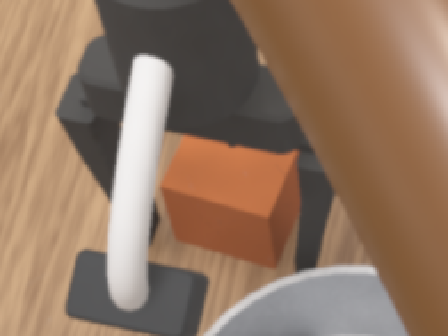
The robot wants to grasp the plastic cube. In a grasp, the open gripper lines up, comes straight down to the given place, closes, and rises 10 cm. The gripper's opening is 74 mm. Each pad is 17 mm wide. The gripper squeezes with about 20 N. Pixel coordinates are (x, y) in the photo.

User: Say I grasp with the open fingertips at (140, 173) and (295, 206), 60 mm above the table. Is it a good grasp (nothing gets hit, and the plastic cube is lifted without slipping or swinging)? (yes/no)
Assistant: no
